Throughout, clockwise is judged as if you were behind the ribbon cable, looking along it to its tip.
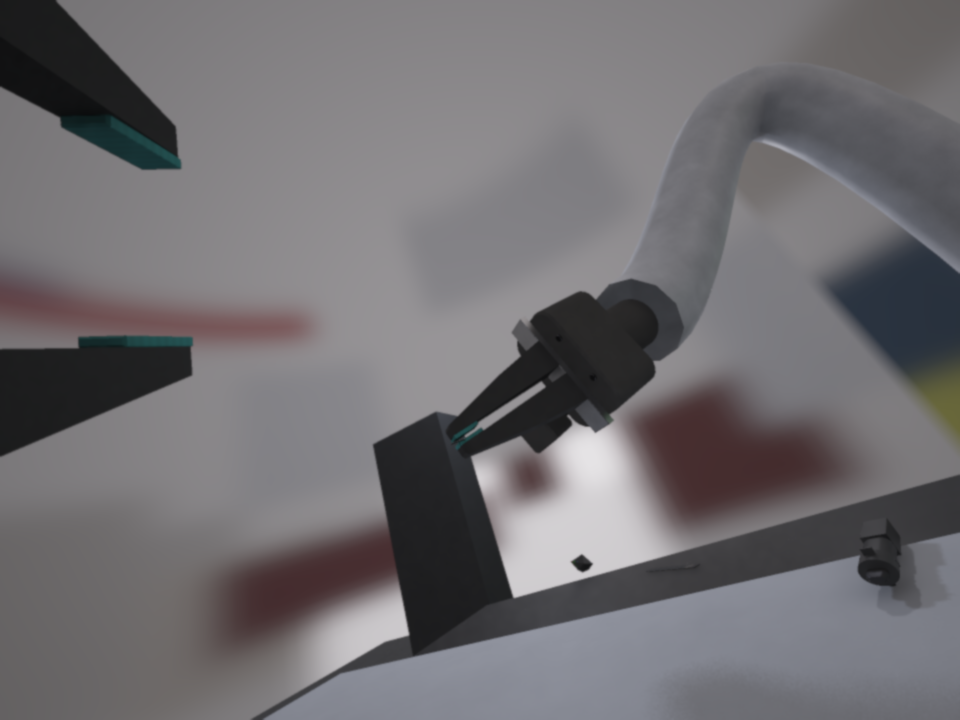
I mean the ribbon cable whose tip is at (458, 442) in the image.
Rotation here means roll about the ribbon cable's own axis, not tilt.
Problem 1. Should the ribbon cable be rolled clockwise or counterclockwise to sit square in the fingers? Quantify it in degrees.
clockwise, 19°

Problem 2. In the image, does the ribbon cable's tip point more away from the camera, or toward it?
toward

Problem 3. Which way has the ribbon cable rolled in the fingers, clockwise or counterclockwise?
counterclockwise
